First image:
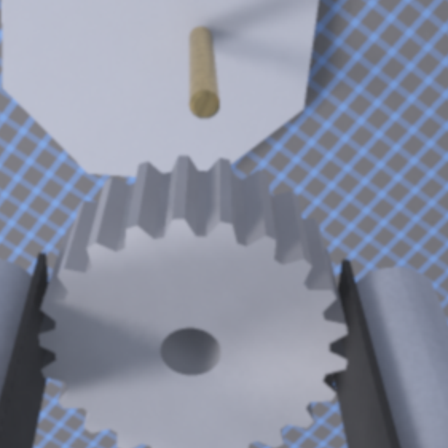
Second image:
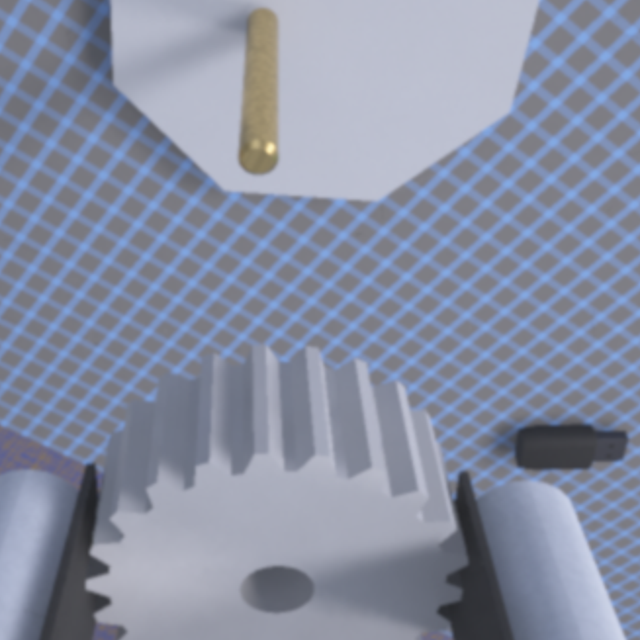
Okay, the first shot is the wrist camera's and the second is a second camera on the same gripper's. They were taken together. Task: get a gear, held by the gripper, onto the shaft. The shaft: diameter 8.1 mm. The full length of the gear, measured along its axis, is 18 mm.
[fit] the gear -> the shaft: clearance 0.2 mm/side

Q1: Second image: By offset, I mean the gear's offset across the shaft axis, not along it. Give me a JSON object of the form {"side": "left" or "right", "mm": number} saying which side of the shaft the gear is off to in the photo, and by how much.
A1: {"side": "right", "mm": 3.3}

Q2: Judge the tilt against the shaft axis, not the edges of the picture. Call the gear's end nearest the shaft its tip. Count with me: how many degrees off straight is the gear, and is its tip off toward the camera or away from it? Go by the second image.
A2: 4 degrees, away from the camera.

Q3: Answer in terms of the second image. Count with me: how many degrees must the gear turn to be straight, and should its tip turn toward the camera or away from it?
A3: 4 degrees, toward the camera.

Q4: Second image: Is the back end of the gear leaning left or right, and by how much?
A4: Right, 2°

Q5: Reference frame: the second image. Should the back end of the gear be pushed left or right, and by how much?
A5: Left, 2°

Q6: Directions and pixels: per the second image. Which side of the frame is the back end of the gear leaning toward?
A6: Right
